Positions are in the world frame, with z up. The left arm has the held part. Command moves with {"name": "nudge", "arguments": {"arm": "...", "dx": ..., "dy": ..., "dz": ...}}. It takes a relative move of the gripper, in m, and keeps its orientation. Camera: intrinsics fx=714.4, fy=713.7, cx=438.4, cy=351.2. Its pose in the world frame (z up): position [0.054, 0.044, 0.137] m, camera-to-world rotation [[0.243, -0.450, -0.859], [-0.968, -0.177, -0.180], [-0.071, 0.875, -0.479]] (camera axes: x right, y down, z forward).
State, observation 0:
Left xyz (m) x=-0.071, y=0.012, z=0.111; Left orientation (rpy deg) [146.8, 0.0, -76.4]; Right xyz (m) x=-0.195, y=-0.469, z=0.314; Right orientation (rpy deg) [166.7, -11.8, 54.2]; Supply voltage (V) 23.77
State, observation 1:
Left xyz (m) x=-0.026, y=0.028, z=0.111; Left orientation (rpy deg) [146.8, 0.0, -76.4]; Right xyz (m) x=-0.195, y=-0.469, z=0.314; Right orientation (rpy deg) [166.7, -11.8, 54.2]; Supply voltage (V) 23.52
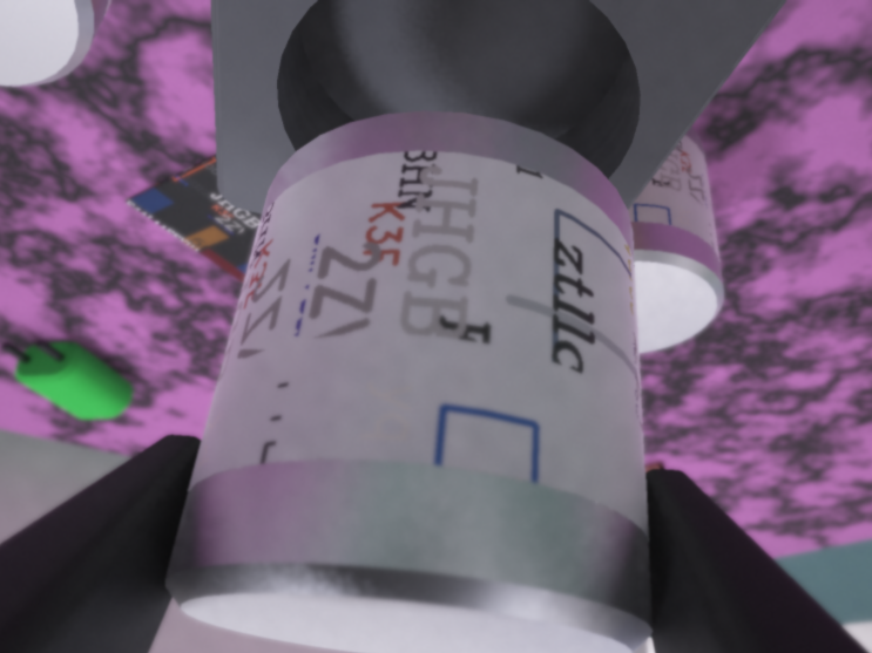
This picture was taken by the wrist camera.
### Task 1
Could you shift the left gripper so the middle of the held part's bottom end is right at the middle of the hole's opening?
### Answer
{"name": "nudge", "arguments": {"arm": "left", "dx": 0.001, "dy": 0.000, "dz": -0.021}}
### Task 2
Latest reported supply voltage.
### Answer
23.52 V
